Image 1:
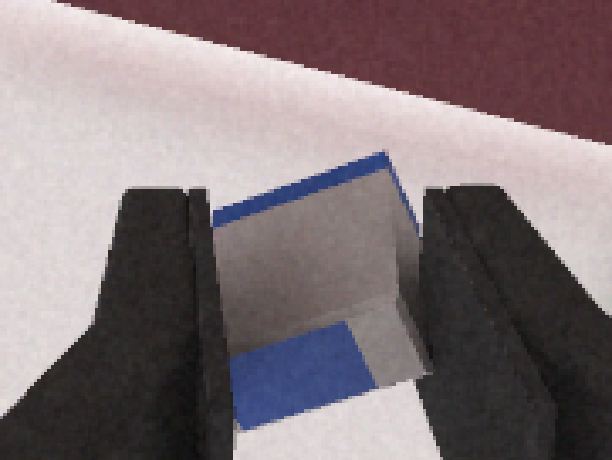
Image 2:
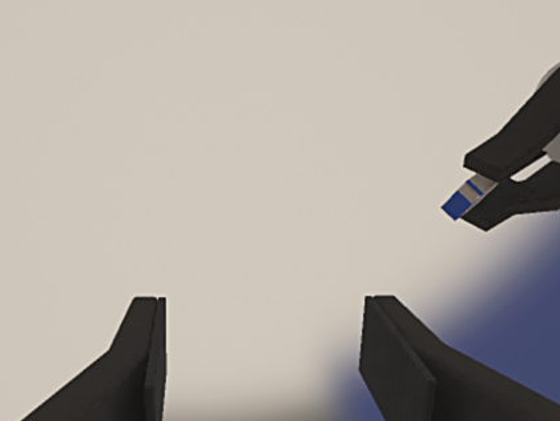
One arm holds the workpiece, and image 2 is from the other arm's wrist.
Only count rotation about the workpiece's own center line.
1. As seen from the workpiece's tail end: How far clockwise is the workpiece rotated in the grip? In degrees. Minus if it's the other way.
-25

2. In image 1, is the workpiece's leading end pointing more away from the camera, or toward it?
Away
